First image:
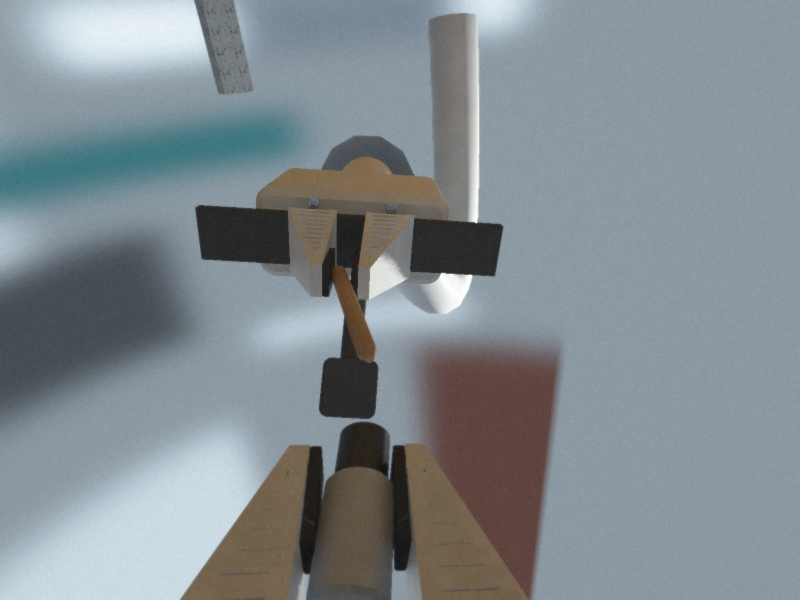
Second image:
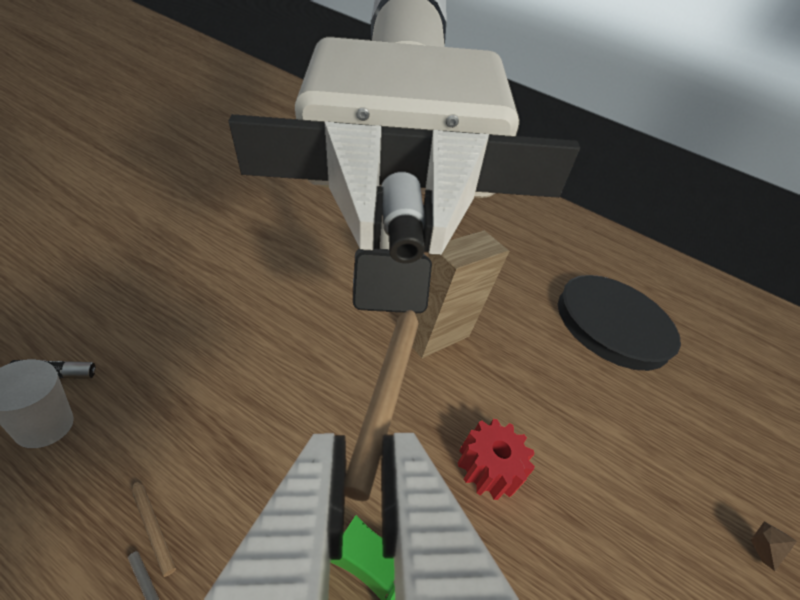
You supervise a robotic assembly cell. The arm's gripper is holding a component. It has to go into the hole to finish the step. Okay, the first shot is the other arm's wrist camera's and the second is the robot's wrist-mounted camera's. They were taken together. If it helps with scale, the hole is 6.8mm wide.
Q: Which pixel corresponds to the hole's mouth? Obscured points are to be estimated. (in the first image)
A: x=365, y=436

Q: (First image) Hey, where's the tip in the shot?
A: x=369, y=359

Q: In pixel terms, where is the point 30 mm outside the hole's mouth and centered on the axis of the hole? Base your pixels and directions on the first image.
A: x=374, y=347

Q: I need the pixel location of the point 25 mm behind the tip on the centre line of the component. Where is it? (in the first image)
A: x=352, y=311

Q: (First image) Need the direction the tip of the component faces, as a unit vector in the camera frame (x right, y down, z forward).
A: [0.28, 0.51, -0.82]

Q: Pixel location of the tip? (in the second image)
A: x=410, y=313

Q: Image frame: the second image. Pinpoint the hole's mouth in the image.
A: x=407, y=251

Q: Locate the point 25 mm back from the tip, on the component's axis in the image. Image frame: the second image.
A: x=389, y=383

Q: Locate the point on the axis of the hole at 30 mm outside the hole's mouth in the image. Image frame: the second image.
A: x=414, y=326

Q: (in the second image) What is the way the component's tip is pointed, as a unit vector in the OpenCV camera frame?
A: [0.23, -0.67, 0.71]

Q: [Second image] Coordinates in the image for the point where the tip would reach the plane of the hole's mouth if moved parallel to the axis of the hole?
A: x=404, y=249

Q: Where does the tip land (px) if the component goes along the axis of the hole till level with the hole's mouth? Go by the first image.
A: x=361, y=439

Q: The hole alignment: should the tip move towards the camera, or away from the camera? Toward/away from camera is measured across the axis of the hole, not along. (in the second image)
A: away

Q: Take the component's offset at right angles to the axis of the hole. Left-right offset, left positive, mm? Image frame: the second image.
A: 0.8 mm

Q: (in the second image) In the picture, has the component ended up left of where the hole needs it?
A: Yes

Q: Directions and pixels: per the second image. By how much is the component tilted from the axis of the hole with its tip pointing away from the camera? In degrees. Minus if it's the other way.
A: 8.7

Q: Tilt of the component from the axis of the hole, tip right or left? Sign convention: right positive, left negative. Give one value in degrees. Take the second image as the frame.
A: 16.0

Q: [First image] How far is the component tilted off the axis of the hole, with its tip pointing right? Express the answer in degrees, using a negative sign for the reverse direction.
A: 16.8

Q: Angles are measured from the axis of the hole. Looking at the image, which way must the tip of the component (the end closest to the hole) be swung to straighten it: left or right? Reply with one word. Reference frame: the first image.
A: left

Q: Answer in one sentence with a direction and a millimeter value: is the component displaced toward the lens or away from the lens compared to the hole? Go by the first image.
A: It is displaced 1.3 mm away from the lens.

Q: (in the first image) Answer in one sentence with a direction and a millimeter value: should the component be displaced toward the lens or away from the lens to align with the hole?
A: It should be displaced 1.3 mm toward the lens.
